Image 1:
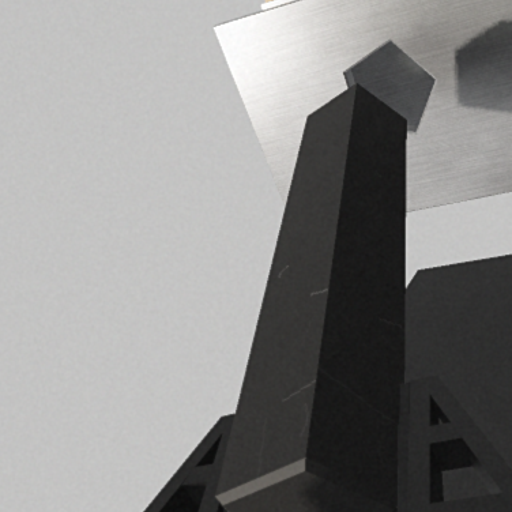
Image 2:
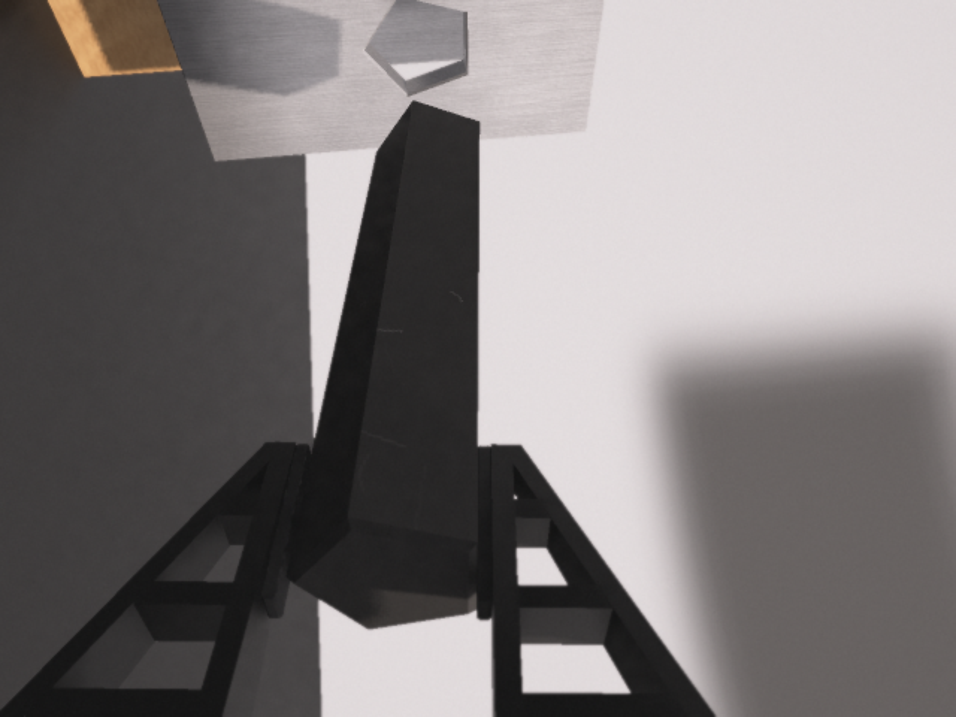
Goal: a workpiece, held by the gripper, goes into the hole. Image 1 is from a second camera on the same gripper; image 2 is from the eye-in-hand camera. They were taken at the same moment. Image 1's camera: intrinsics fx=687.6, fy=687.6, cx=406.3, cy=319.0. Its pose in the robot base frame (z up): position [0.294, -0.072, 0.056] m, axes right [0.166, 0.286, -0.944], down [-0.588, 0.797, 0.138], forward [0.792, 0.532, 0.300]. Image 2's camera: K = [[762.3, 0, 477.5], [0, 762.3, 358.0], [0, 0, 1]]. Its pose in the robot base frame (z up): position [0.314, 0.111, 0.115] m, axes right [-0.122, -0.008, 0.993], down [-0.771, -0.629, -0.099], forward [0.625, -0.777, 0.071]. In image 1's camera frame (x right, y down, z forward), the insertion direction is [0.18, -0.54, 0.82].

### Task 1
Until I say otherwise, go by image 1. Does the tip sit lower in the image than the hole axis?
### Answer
No

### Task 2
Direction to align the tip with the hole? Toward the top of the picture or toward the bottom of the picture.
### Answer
Down

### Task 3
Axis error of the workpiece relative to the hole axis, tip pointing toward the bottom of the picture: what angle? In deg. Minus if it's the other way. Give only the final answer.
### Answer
-9

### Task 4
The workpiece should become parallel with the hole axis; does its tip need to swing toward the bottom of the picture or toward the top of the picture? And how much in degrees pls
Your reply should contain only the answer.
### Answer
Down, 9°

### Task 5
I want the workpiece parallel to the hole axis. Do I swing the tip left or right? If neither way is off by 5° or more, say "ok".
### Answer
Right

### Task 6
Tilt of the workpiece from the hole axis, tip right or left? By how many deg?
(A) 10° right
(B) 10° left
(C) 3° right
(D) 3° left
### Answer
B

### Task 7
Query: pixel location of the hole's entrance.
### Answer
(389, 91)

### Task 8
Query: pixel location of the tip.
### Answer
(357, 130)

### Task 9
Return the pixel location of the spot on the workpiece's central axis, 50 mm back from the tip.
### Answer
(345, 228)

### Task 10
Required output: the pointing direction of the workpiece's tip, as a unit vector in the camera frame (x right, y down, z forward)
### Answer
[0.00, -0.68, 0.74]

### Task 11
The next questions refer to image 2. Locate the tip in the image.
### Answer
(433, 150)

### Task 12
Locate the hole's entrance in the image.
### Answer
(420, 47)

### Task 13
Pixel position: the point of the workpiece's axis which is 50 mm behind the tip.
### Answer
(422, 259)

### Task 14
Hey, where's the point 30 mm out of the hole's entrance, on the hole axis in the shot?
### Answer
(429, 109)

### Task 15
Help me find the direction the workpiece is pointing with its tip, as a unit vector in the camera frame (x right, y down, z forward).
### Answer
[0.00, -0.68, 0.74]

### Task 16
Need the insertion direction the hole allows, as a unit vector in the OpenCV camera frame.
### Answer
[-0.12, -0.81, 0.58]

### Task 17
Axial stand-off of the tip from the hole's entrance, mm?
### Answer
47 mm

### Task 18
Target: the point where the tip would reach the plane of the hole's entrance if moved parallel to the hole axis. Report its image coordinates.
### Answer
(419, 50)

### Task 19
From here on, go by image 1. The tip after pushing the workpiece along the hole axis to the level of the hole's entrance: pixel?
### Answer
(389, 89)

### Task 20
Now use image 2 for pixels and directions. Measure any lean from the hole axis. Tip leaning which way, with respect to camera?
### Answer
Away from the camera.

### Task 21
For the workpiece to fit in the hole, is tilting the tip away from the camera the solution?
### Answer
No
